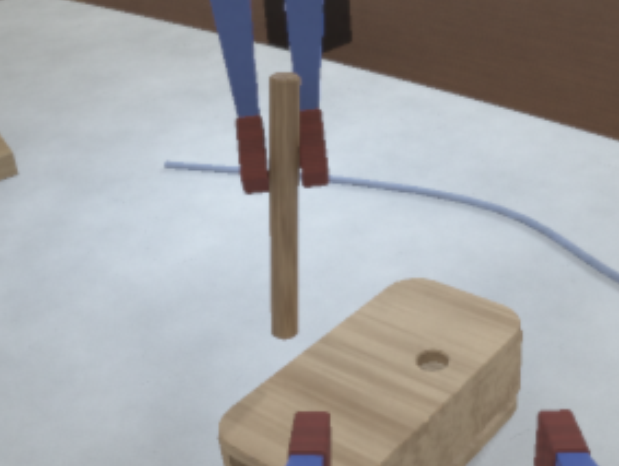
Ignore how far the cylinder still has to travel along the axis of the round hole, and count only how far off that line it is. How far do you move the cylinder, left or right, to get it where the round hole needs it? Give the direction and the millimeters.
41 mm right
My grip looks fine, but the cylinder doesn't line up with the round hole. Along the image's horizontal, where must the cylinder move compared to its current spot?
To the right of it.
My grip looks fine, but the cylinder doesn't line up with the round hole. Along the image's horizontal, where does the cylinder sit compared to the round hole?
To the left of it.
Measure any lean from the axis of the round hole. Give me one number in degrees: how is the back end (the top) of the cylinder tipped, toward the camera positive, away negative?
-2°
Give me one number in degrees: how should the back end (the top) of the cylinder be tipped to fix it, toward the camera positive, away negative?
+2°
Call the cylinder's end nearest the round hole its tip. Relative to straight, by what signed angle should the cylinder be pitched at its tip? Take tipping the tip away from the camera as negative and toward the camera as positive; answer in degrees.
-2°
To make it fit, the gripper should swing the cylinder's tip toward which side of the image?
Right
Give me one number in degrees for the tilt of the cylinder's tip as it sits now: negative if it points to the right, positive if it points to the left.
+6°
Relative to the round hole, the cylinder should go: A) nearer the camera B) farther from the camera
A
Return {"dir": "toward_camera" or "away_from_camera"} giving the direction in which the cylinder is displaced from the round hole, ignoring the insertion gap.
{"dir": "away_from_camera"}
